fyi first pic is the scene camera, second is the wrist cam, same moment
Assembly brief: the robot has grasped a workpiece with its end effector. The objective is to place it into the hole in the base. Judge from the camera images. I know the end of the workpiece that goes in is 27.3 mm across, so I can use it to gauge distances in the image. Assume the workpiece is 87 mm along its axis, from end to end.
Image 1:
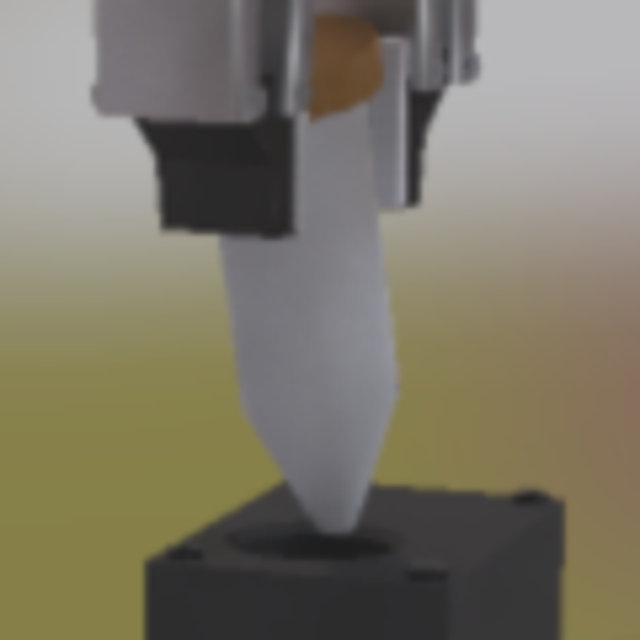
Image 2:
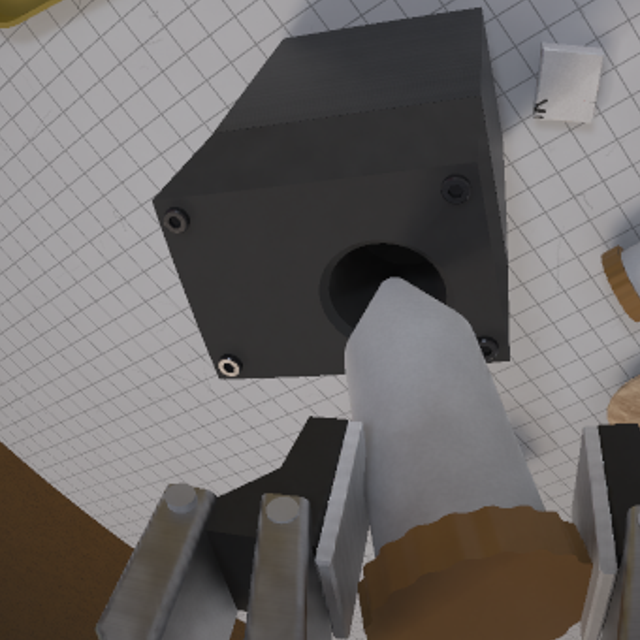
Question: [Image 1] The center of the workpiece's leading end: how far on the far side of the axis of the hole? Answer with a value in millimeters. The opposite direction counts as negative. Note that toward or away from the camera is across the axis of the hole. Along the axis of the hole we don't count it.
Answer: -4.7
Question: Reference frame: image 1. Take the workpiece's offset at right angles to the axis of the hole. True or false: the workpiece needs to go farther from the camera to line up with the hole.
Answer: True
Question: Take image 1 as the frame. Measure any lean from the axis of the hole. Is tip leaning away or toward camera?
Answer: away
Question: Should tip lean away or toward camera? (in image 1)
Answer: toward
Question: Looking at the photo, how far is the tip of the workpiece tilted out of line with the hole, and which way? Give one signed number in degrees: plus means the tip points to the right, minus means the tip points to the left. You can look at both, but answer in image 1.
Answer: 7°
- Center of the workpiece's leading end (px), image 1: (336, 525)
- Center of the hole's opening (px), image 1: (316, 540)
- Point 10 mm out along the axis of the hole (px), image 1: (317, 484)
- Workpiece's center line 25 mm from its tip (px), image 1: (320, 395)
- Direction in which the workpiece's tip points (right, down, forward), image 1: [0.14, 0.86, 0.49]
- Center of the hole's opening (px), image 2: (386, 298)
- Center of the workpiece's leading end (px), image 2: (393, 289)
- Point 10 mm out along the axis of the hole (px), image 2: (380, 323)
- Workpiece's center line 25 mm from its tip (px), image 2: (411, 357)
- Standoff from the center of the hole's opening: 3.7 mm
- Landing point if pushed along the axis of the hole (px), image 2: (395, 280)
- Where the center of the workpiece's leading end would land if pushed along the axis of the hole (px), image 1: (336, 546)
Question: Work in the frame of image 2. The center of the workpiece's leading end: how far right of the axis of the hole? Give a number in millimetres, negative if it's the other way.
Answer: 1.3
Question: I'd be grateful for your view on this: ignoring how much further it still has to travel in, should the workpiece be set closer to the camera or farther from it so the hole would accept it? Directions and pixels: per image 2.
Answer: farther
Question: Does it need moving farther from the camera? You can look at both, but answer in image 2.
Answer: Yes.
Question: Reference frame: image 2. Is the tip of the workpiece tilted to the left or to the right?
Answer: The tip is tilted to the left.
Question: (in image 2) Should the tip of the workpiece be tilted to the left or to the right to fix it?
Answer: The tip should be tilted to the right.
